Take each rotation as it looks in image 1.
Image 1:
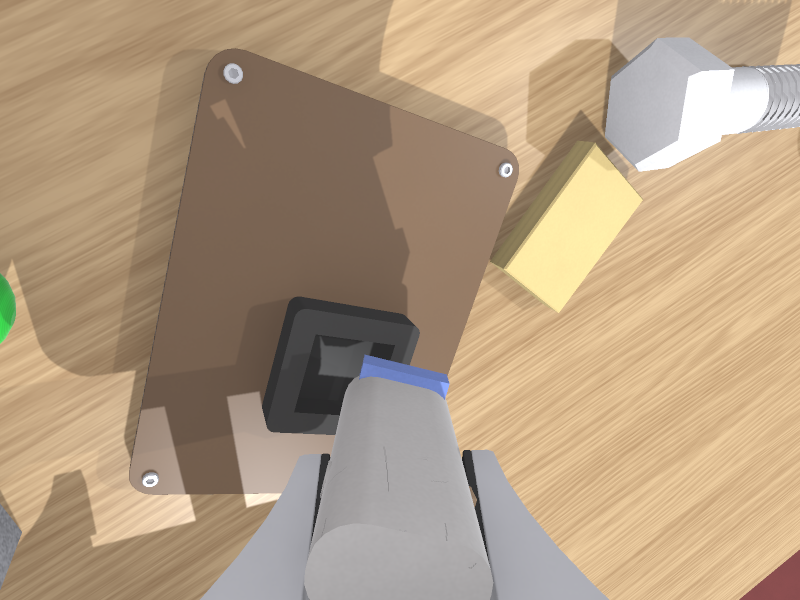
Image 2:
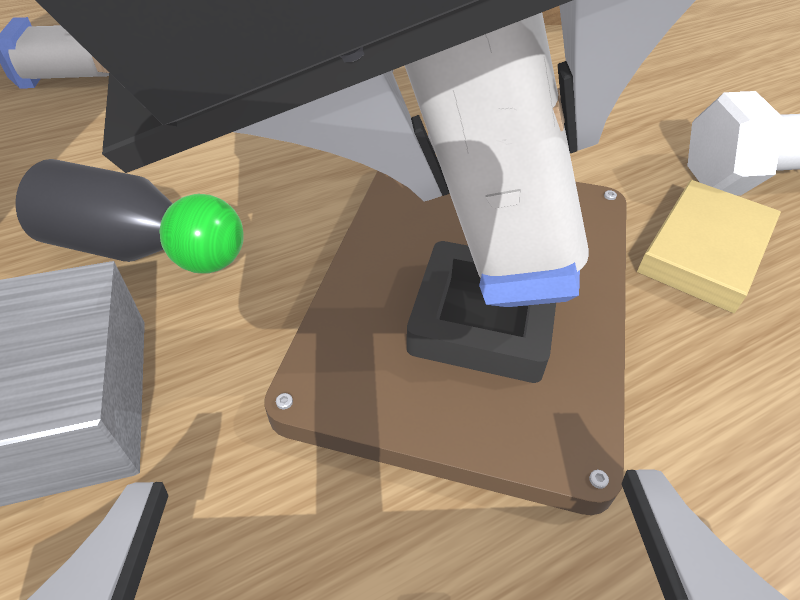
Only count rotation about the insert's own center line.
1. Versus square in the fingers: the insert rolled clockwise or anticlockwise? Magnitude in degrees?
Clockwise, 16 degrees
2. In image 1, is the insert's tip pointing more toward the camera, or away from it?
Away
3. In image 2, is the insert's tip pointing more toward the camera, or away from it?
Away
